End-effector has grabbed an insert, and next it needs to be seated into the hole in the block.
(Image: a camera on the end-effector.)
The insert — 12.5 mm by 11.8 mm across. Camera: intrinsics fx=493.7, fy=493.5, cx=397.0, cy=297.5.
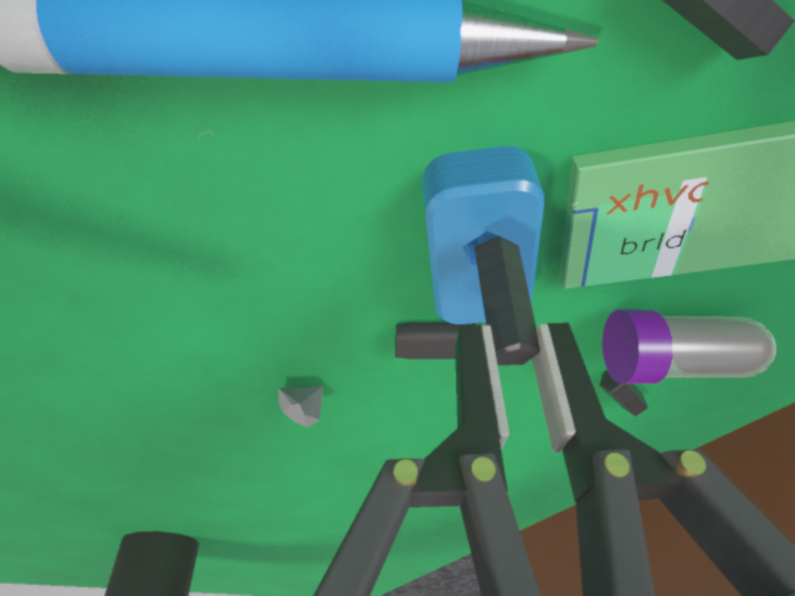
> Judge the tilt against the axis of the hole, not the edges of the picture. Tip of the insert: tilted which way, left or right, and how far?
1.5° to the right
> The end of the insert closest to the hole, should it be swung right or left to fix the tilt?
It should be swung left.
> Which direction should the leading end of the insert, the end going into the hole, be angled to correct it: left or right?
left
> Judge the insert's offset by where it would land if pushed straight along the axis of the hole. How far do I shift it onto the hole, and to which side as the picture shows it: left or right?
2.3 mm to the left
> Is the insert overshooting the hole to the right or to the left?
right
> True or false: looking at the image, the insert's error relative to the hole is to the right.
True
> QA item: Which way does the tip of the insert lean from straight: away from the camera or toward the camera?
The tip leans 9.0° toward the camera.
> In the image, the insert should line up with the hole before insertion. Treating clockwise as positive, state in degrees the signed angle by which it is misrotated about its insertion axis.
+7.5°
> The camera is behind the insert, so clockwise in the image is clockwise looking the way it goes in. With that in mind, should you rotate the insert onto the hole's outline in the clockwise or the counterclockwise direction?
Rotate it in the counterclockwise direction.
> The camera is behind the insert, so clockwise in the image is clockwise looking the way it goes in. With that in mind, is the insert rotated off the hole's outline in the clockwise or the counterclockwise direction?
It's rotated off in the clockwise direction.
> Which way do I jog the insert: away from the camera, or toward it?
away
